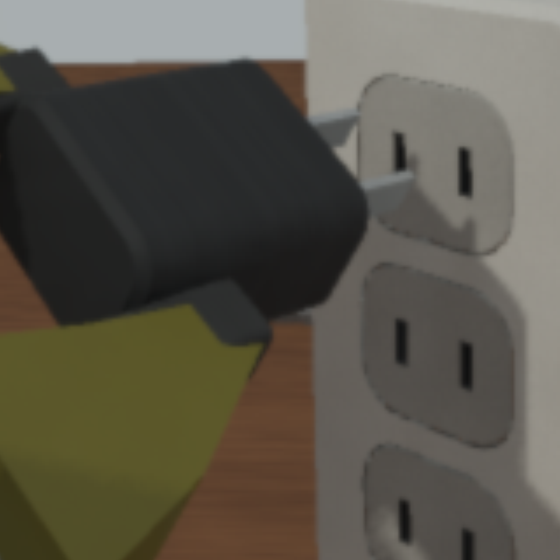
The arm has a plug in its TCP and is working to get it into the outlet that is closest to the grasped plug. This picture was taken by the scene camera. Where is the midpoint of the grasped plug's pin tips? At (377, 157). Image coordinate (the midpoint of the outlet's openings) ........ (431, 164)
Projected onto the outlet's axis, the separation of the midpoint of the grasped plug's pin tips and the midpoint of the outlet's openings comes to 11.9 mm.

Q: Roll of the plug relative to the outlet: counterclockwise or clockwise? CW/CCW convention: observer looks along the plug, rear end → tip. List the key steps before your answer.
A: Across its tip, its midline runs from (348, 122) to (408, 193)
Matched to the outlet, that would run from (342, 148) to (415, 166)
So it's rolled about 34° clockwise
Final answer: Clockwise
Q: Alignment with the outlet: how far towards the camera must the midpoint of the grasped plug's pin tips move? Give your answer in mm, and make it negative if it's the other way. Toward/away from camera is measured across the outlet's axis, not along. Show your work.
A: Tip at (377, 157), outlet at (431, 164)
Gap along the axis ≈ 11.9 mm
Pushed straight in, it lands at (435, 141)
Its miss has a component of 10.2 px closer to the camera
Scale that way ≈ 4.98 px/mm
Offset = 10.2 / 4.98 = 2.0 mm
Final answer: -2.0
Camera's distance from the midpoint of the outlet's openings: 24.5 cm
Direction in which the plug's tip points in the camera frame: [0.79, -0.10, 0.60]
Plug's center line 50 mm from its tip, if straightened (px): (90, 236)
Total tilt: 2 degrees
